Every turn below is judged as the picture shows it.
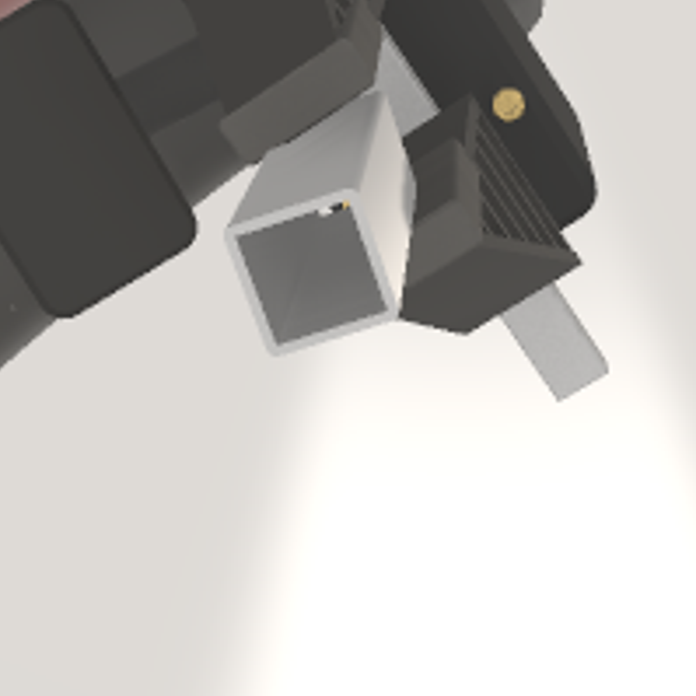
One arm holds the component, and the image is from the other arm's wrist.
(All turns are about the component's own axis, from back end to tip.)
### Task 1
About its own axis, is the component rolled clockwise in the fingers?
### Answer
yes
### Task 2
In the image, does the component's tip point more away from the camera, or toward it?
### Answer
toward
